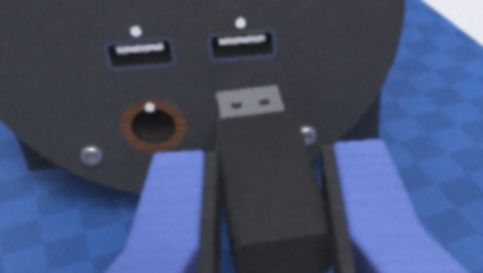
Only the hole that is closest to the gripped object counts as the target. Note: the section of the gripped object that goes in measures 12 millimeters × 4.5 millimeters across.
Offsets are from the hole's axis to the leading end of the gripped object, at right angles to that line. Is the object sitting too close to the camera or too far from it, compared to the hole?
Too far

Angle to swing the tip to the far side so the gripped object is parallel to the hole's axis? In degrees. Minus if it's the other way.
-0.1

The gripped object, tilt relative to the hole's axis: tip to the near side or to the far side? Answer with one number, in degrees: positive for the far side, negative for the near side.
+0.1

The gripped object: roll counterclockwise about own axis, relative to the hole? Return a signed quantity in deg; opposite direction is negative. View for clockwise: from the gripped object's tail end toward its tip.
+0.1

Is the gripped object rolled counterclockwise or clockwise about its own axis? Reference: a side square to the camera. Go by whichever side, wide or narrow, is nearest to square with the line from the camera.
clockwise

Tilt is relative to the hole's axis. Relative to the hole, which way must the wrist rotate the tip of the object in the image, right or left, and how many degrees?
Right, 3.4 degrees
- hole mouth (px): x=242, y=45
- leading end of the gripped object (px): x=247, y=97
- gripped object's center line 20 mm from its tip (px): x=261, y=159
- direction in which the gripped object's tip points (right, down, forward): [-0.16, -0.60, 0.79]
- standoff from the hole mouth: 14.0 mm
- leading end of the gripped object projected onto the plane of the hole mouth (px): x=243, y=61
